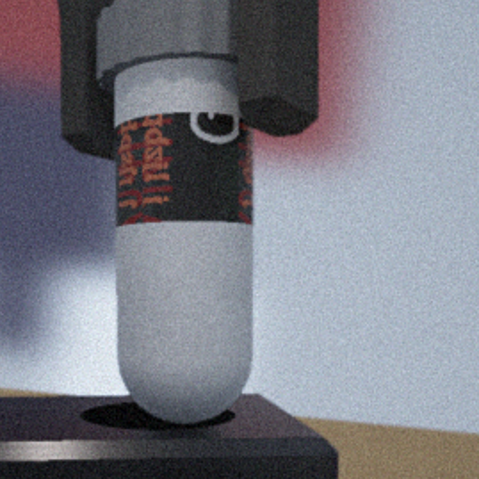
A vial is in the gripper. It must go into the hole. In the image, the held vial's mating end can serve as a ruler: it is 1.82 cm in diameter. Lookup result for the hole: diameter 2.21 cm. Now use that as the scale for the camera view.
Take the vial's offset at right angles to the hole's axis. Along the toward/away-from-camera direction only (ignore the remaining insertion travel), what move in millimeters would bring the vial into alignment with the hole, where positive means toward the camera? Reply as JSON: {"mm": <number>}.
{"mm": -5}

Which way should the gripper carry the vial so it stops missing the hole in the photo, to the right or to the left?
It should carry it to the left.

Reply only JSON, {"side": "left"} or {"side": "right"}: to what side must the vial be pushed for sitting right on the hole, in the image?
{"side": "left"}
